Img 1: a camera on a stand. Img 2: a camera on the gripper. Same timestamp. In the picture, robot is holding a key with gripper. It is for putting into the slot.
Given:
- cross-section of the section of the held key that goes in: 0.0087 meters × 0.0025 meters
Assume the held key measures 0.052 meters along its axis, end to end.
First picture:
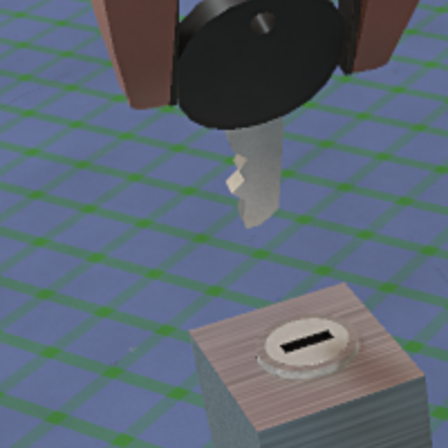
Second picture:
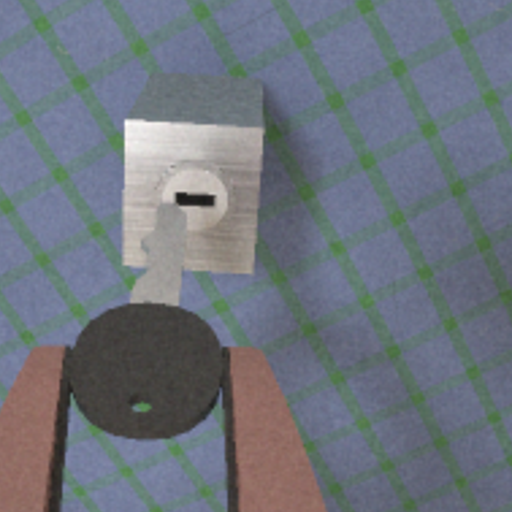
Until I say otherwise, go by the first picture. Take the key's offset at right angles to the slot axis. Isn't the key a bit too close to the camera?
No
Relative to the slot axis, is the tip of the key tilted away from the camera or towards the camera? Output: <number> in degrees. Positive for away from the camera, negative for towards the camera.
25
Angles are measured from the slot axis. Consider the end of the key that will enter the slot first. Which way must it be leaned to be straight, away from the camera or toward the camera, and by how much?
Toward the camera, 25°
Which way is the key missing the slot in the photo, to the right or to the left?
It's missing it to the left.
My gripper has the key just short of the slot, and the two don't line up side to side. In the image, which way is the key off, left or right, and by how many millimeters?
Left, 6 mm
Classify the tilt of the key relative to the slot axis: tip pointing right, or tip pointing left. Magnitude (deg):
left, 7°
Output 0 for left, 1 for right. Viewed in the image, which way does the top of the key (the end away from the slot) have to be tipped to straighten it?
0
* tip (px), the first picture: (251, 221)
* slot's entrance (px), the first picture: (307, 341)
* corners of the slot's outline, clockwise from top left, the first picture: (279, 345), (328, 329), (334, 338), (285, 353)
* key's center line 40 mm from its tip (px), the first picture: (256, 48)
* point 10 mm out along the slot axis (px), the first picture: (299, 292)
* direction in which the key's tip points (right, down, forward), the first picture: [-0.15, 0.45, 0.88]
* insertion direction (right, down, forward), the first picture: [0.06, 0.76, 0.64]
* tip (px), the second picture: (166, 206)
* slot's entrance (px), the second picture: (195, 199)
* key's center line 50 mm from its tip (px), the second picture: (139, 425)
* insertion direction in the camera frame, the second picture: [0.09, -0.43, 0.90]
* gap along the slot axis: 2.2 cm
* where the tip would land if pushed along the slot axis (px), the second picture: (176, 172)
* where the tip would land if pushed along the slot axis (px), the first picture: (270, 332)
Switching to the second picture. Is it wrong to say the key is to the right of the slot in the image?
Yes
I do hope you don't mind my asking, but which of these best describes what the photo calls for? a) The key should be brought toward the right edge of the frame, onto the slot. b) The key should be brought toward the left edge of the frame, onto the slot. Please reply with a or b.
a
